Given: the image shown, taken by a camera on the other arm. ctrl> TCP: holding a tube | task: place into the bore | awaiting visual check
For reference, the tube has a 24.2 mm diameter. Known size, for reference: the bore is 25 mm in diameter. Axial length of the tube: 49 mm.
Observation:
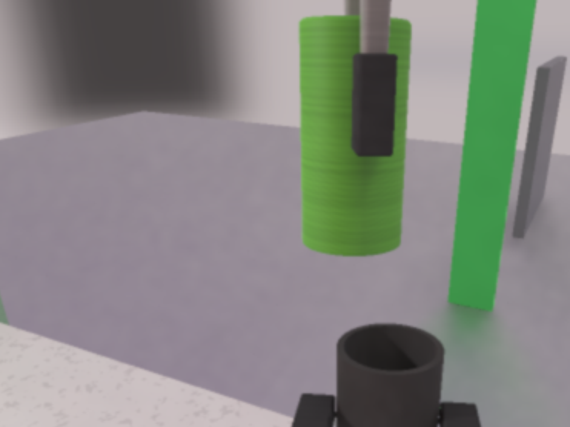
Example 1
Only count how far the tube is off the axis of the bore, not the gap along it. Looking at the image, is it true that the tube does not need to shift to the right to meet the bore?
No
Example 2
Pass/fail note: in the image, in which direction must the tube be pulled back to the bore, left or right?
Right
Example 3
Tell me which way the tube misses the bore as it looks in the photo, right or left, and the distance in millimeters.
Left, 11 millimeters
